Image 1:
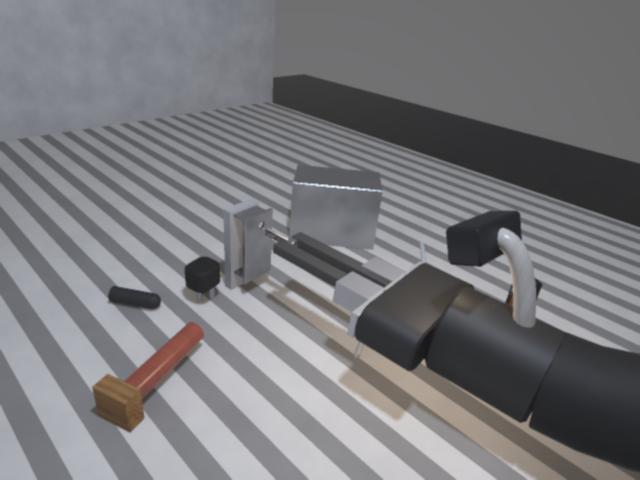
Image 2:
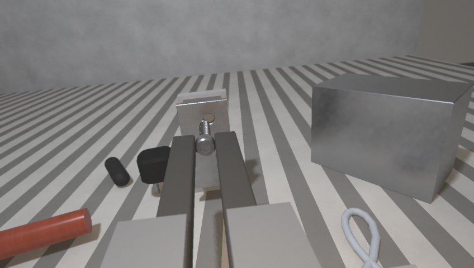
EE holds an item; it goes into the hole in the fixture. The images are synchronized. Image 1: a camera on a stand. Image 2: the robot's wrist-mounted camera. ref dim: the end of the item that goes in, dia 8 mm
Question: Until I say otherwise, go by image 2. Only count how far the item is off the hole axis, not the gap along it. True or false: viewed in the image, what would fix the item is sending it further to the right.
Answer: True
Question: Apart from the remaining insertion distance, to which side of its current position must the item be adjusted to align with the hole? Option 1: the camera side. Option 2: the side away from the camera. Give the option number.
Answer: 1
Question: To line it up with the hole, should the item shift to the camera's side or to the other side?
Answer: the camera's side
